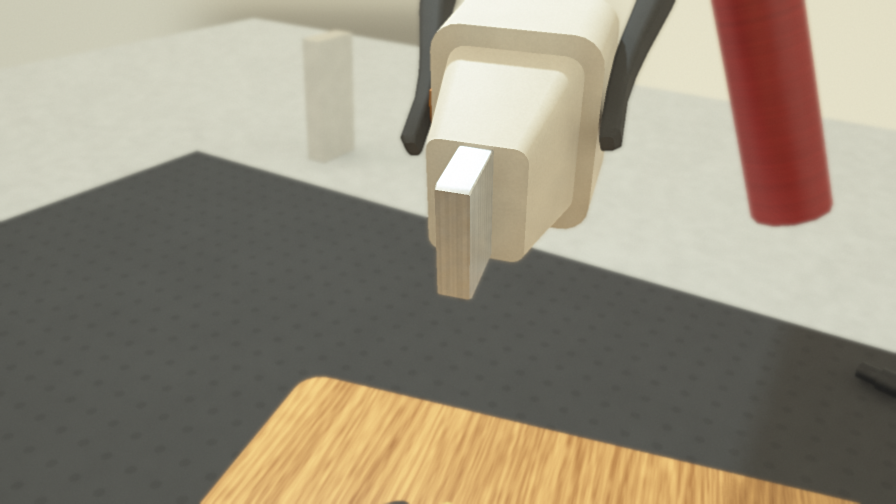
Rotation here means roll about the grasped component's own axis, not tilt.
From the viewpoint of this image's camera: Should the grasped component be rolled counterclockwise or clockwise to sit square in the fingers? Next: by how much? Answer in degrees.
10° counterclockwise
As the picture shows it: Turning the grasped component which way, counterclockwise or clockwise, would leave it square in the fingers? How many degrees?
10° counterclockwise
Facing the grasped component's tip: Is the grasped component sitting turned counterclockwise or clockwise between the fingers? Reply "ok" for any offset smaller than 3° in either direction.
Clockwise
